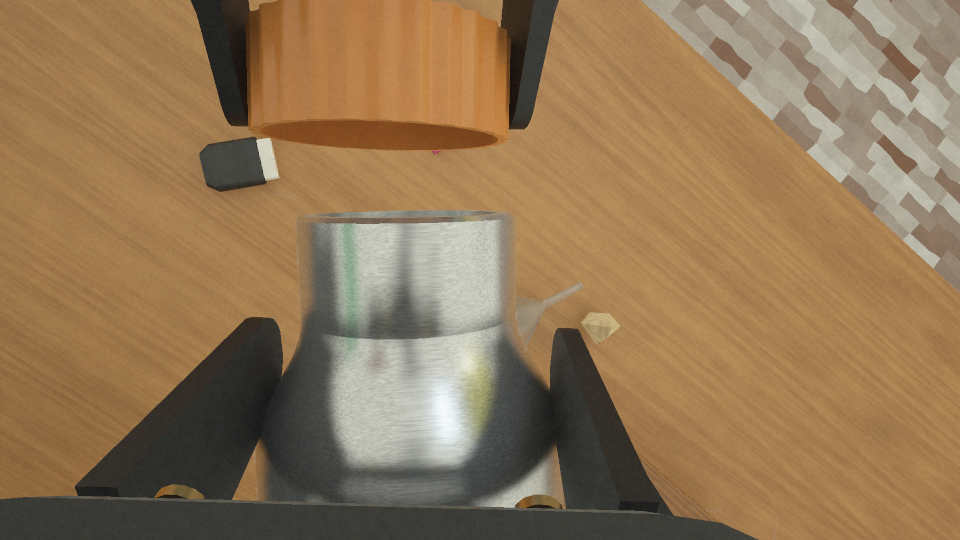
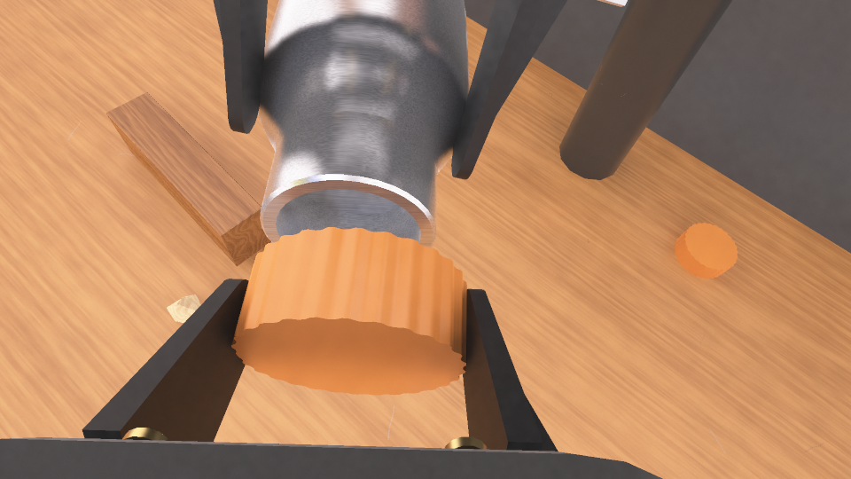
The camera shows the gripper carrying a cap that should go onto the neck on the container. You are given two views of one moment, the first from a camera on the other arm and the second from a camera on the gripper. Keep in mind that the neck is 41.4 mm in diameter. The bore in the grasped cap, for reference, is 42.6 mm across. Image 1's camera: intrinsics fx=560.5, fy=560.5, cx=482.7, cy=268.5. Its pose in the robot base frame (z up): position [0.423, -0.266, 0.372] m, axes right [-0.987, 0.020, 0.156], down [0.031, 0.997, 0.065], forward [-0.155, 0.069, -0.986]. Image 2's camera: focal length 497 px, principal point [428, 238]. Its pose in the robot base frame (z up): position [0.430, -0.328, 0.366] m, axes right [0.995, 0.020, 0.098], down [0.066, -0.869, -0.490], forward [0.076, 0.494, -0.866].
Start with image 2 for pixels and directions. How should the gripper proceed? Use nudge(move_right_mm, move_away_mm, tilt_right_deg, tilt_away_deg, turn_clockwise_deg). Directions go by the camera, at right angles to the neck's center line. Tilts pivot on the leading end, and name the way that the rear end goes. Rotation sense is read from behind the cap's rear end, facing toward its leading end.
nudge(-4.0, 1.5, 2, -1, 0)
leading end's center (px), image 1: [383, 138]
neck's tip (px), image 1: [408, 213]
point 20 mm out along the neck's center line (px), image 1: [405, 106]
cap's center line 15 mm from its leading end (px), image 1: [383, 54]
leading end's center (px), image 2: [361, 285]
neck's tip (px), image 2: [349, 234]
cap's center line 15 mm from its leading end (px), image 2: [353, 351]
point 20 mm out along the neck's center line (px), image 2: [340, 311]
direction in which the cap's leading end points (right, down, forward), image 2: [0.05, -0.84, 0.54]
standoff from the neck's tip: 14.0 mm
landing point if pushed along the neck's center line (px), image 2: [366, 232]
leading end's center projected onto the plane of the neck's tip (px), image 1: [386, 213]
